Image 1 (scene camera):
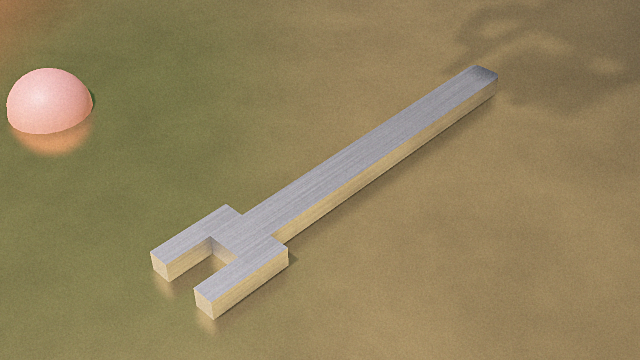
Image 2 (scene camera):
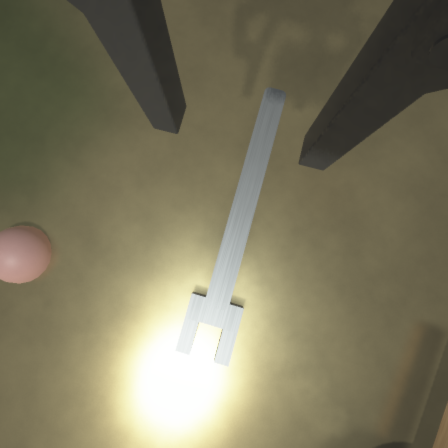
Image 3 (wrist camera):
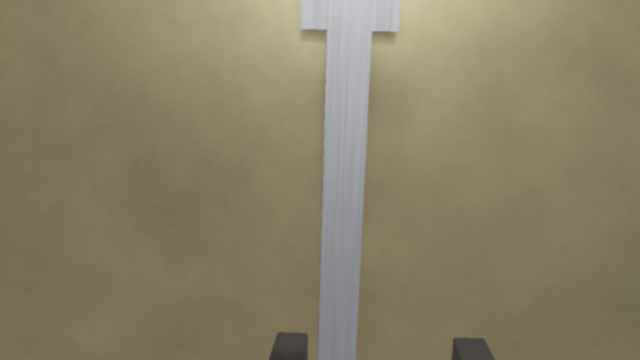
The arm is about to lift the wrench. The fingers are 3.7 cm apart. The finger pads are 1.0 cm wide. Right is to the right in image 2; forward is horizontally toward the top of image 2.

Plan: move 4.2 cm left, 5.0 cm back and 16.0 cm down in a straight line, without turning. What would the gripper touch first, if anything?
Nothing
